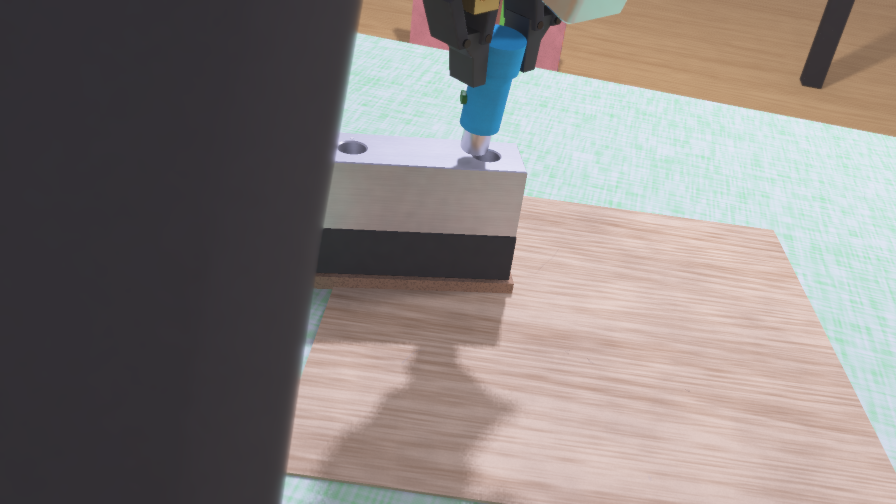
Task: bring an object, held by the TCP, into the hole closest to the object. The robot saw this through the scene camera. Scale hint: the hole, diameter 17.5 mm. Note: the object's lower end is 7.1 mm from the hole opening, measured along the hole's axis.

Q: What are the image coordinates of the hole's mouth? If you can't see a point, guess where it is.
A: [486, 155]
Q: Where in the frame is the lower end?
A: [474, 147]
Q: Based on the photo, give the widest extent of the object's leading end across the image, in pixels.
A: 27 px
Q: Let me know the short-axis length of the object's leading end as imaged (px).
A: 15 px
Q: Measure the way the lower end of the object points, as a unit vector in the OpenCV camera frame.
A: [-0.17, 0.74, 0.65]
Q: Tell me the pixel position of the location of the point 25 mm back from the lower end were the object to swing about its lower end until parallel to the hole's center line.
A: [479, 109]
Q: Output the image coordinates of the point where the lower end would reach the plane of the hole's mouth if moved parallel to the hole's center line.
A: [472, 158]
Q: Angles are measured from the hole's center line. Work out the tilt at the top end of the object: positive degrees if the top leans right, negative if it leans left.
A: +4.8°
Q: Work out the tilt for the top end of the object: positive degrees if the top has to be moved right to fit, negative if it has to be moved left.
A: -4.8°
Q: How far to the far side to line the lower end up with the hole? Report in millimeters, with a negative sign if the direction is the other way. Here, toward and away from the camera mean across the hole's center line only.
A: 7.2
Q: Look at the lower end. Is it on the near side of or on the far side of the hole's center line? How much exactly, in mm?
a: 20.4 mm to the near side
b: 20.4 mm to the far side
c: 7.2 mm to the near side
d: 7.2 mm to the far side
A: c
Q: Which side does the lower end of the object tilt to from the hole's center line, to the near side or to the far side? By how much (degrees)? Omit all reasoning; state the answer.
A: far side, 8.2°
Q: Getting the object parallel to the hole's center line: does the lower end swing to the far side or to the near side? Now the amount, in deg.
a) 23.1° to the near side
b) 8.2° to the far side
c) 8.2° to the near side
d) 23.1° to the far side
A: c
